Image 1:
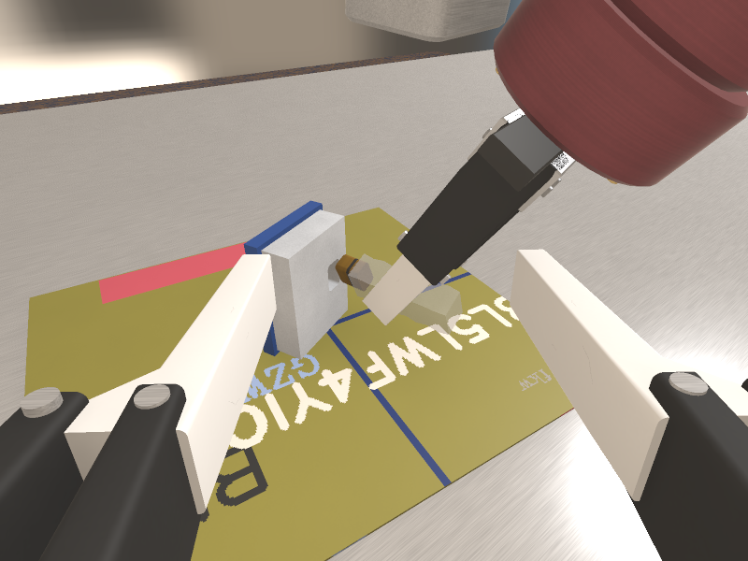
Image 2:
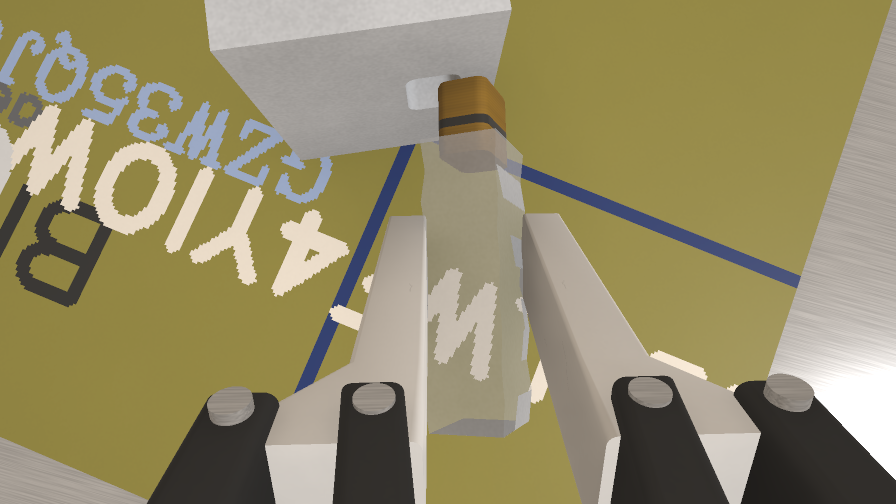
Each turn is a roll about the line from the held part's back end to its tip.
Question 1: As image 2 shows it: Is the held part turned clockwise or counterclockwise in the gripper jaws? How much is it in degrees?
23 degrees counterclockwise
